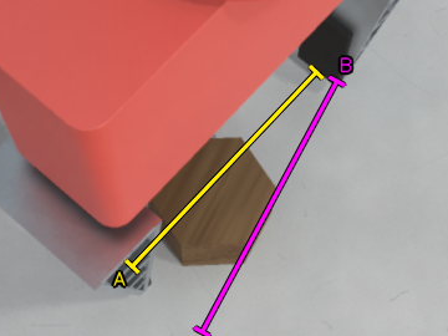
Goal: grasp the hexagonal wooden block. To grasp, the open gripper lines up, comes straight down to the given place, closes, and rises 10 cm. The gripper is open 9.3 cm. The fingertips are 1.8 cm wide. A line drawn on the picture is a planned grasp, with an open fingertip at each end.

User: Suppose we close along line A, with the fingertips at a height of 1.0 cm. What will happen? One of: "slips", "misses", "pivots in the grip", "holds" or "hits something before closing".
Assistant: holds
